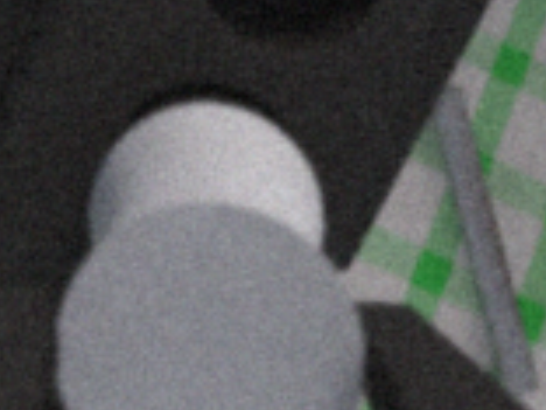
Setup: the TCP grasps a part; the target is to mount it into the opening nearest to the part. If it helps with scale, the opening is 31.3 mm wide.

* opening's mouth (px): x=202, y=183
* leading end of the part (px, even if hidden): x=205, y=186
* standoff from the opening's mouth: 0.0034 m
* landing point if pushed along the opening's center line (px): x=200, y=181

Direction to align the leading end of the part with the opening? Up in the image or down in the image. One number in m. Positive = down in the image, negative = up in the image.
0.0003

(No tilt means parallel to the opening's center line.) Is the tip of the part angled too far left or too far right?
Too far right

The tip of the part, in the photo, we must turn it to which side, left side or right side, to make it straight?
left
